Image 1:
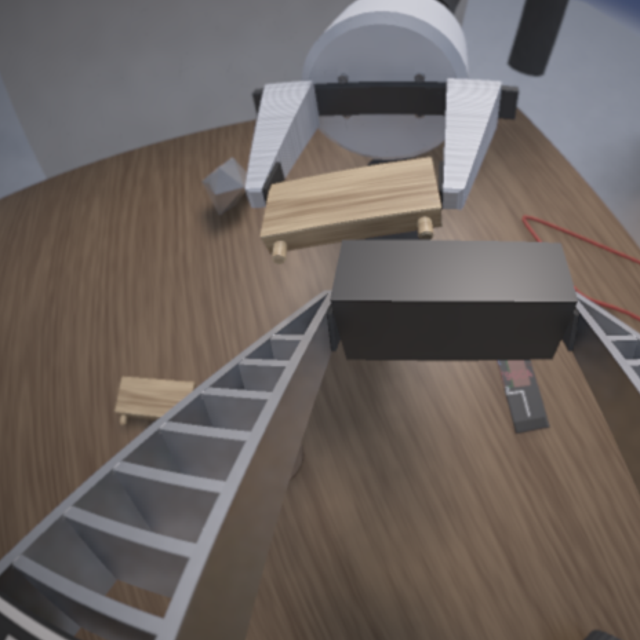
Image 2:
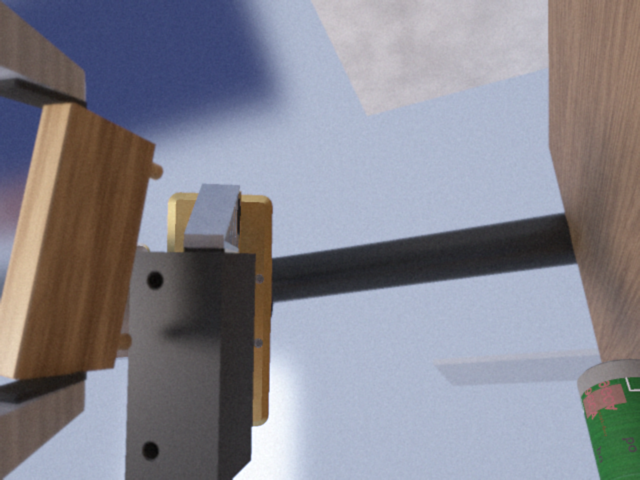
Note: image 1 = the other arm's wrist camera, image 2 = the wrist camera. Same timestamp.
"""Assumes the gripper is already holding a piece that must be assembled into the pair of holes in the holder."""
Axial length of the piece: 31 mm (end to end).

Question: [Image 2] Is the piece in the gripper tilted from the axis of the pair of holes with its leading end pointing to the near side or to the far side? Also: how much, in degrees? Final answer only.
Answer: near side, 5°
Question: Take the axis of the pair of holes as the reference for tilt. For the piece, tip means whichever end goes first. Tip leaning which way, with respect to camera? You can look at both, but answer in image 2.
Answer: Toward the camera.
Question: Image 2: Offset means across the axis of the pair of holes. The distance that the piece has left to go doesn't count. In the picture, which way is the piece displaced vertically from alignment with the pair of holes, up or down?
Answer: Up
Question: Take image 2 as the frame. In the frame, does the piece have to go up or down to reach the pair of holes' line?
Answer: It has to go down in the frame.
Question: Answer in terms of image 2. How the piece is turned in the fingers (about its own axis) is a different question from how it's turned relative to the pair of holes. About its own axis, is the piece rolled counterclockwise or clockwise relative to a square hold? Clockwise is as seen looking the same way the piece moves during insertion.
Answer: clockwise
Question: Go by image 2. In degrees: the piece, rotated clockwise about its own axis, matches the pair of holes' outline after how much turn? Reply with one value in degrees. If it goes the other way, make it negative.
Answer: -5
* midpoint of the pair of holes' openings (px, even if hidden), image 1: (450, 260)
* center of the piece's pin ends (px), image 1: (350, 248)
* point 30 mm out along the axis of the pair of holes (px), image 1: (447, 196)
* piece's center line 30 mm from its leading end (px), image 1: (351, 180)
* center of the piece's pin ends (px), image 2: (143, 255)
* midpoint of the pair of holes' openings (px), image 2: (152, 365)
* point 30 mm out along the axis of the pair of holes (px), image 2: (58, 398)
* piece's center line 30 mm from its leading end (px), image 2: (33, 235)
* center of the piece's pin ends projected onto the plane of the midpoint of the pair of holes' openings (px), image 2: (150, 255)
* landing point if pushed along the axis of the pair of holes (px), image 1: (348, 255)
